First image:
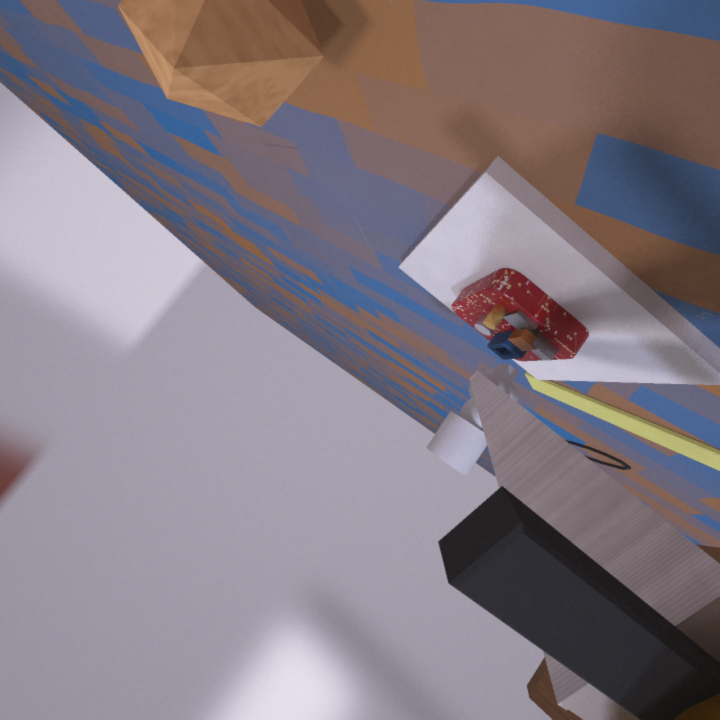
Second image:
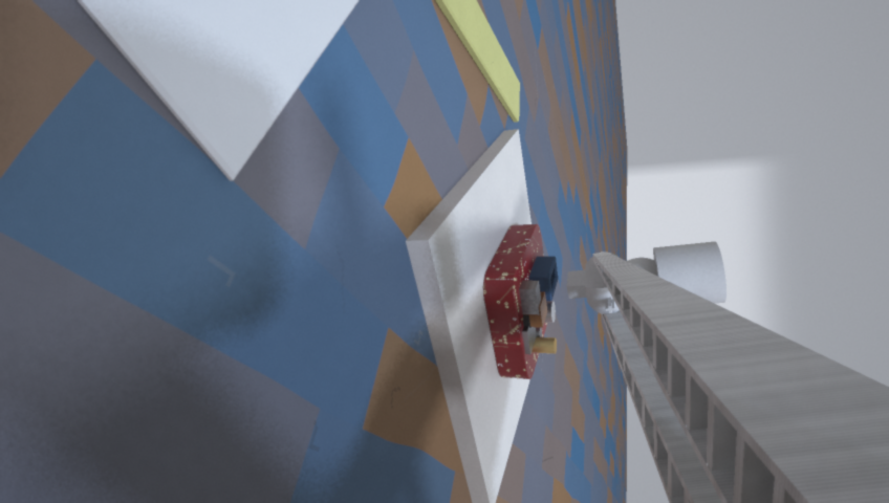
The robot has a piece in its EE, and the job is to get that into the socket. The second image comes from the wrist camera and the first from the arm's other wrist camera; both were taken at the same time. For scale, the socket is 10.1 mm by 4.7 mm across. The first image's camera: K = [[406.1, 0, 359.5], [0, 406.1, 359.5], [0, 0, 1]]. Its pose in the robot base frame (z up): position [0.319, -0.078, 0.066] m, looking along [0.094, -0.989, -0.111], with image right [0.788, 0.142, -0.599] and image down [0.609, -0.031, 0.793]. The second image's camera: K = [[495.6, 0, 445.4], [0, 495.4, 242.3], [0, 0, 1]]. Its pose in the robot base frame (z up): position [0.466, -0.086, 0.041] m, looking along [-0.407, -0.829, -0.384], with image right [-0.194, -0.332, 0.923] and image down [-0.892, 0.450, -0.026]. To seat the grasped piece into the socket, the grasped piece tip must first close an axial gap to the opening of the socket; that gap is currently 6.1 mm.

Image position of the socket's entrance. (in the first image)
[503, 352]

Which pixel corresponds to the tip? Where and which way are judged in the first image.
[508, 367]

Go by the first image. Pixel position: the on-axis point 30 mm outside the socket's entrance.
[461, 411]

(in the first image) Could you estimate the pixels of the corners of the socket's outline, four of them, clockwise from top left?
[493, 349], [505, 348], [514, 355], [501, 356]

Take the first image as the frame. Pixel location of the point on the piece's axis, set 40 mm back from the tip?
[451, 453]

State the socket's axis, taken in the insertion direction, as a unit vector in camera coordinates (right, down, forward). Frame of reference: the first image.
[0.60, -0.79, 0.11]

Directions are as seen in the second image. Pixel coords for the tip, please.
[568, 284]

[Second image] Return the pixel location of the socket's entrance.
[554, 278]

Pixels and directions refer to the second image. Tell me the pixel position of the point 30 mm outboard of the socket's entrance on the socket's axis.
[647, 278]

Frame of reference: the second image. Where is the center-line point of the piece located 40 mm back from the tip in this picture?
[705, 273]

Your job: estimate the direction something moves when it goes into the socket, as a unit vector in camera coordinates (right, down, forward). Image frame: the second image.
[-0.92, 0.03, 0.38]

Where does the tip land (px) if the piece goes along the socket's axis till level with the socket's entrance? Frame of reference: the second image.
[549, 284]

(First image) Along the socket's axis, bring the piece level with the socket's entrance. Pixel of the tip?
[517, 354]

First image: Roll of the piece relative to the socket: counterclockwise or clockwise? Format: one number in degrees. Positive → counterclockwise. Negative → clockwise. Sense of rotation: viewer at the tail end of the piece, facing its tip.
-0.5

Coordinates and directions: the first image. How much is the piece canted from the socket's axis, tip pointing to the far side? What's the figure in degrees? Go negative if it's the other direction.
-5.6

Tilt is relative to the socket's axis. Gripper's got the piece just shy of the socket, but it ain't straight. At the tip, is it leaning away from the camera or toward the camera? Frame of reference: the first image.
Toward

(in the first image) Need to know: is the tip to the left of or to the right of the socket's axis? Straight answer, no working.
Right

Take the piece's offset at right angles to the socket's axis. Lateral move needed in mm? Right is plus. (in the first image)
-4.9 mm

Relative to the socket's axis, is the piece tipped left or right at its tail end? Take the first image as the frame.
Right

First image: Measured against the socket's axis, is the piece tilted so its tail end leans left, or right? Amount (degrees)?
Right, 1.5 deg

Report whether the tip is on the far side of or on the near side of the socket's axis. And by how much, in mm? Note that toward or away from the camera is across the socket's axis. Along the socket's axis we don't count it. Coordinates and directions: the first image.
Near side, 6.6 mm

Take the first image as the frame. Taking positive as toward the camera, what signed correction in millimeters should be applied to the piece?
-6.6 mm
